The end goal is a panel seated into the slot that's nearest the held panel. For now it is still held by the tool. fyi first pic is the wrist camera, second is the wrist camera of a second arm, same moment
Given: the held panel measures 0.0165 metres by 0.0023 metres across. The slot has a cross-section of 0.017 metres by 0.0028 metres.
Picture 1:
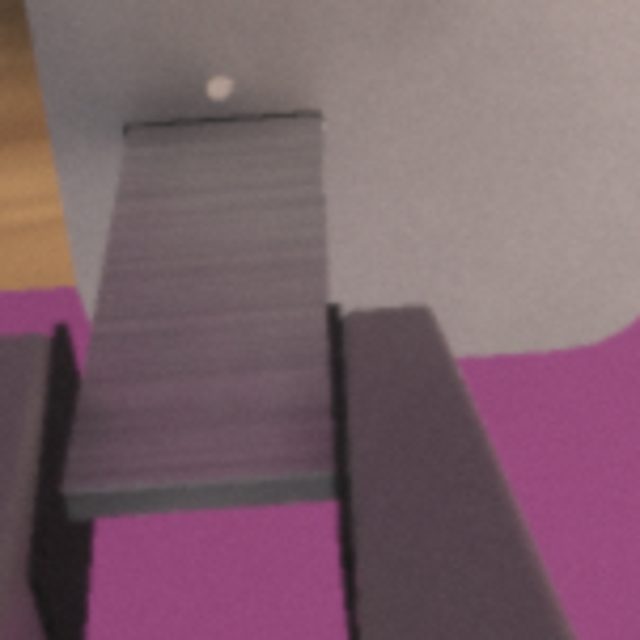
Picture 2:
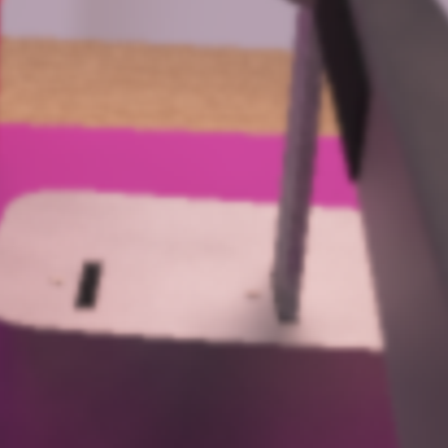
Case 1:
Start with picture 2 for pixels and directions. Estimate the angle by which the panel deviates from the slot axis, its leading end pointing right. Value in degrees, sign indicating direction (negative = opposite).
0

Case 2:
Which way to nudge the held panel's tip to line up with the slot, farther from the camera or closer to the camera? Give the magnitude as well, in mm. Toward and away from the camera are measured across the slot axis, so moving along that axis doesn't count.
closer, 0.2 mm

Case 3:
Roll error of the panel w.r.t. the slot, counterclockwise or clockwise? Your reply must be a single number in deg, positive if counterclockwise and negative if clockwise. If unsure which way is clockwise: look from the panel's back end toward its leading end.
0

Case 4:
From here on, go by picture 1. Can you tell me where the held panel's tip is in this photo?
[226, 133]

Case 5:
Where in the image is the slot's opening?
[224, 132]

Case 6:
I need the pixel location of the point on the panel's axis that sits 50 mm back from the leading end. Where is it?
[202, 461]

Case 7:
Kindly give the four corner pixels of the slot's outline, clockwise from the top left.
[122, 124], [322, 110], [325, 140], [126, 154]

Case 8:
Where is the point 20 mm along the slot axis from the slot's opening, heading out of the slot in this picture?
[217, 239]

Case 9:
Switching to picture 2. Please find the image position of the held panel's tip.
[284, 295]

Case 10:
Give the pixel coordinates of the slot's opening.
[284, 297]

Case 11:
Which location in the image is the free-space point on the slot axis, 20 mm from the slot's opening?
[299, 153]

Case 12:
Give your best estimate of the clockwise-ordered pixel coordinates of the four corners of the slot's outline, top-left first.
[269, 273], [289, 274], [300, 323], [278, 322]

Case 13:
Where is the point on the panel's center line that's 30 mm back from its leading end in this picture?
[306, 75]

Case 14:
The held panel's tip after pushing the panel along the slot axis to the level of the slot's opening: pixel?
[284, 296]

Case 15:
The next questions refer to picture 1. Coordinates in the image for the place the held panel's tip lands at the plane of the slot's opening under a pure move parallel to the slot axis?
[226, 132]
